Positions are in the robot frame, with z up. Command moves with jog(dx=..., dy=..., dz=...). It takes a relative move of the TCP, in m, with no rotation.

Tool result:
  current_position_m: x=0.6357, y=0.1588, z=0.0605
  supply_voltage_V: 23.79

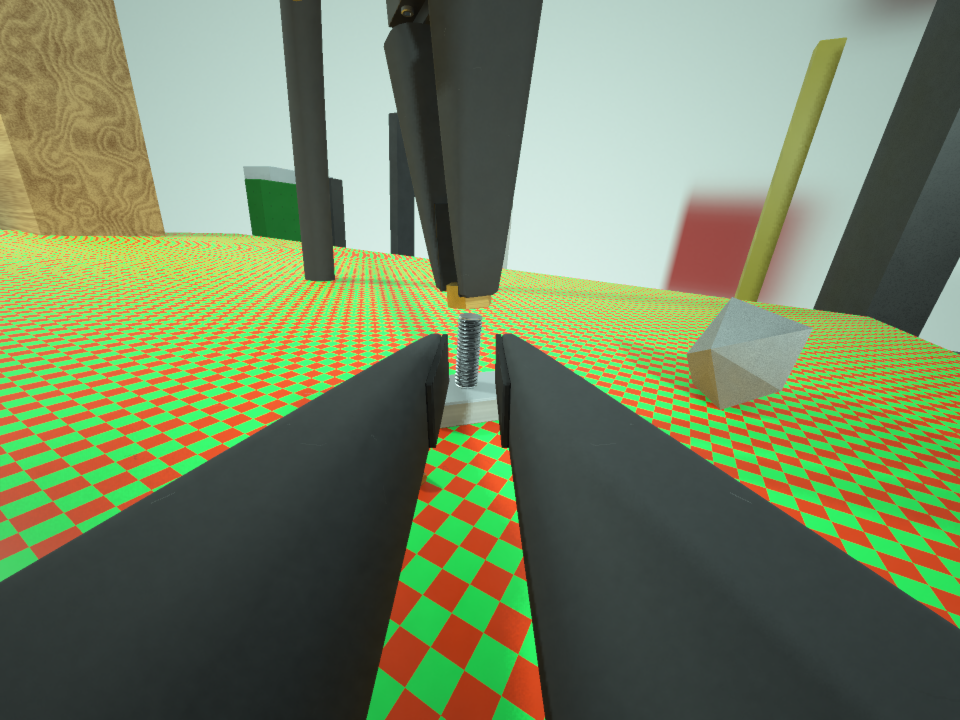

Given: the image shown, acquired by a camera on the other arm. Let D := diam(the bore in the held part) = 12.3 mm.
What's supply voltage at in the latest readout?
23.79 V
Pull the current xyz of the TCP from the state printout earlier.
x=0.6357, y=0.1588, z=0.0605
